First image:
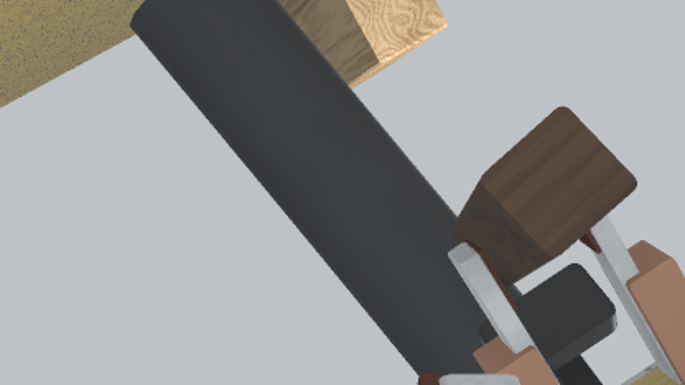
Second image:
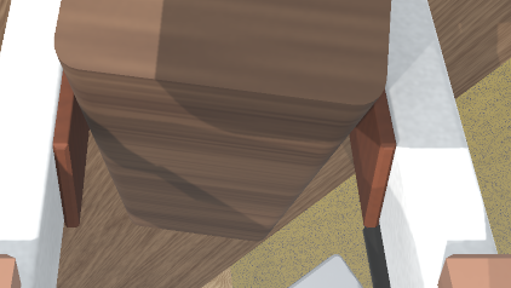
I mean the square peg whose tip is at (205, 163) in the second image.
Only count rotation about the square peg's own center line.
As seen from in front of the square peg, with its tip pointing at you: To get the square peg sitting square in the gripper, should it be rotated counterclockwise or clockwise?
Clockwise
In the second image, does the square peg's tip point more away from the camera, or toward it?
Away
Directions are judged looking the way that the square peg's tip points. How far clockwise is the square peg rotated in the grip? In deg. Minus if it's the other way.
7
